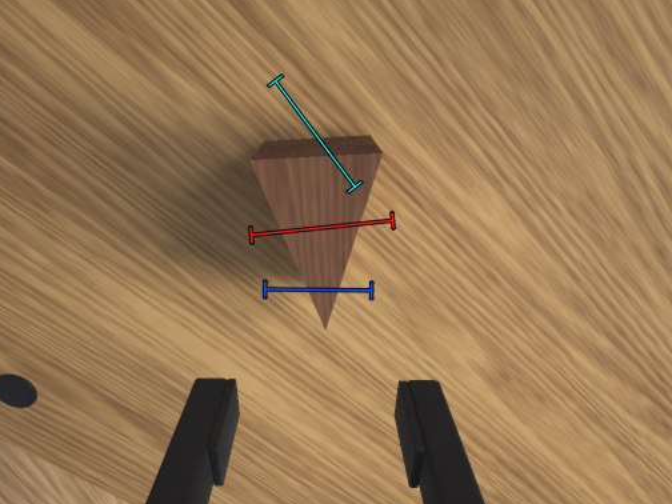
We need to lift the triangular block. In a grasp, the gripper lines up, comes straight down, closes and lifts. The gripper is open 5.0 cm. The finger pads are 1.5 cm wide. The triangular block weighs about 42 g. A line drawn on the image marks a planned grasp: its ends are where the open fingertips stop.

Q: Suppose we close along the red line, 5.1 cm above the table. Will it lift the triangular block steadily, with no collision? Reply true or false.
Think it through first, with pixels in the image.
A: Open fingertips: (251, 235) and (392, 220)
Way in: clear.
Between the pads: nothing. They close 0.8 cm short of it.
Answer: false
